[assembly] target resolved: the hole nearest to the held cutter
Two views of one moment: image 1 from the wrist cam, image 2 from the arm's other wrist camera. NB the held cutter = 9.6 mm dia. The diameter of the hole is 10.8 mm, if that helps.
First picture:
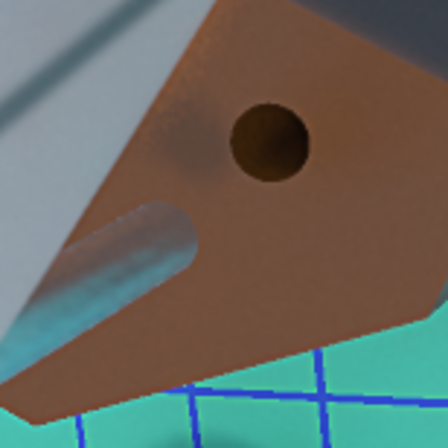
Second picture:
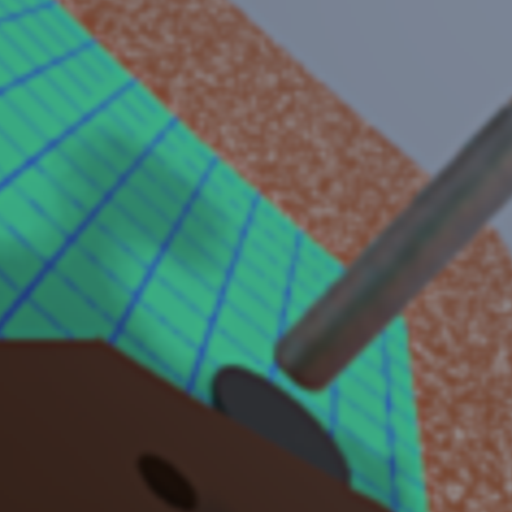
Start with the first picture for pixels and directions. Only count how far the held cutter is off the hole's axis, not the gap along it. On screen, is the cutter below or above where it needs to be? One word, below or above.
below

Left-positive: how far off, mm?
2 mm

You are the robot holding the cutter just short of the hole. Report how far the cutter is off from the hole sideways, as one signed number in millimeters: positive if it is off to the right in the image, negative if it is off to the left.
-2 mm
